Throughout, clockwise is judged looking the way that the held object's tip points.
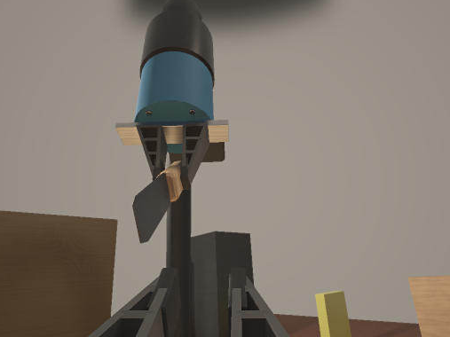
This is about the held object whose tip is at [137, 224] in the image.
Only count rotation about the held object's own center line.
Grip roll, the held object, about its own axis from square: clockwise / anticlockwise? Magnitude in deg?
clockwise, 6°
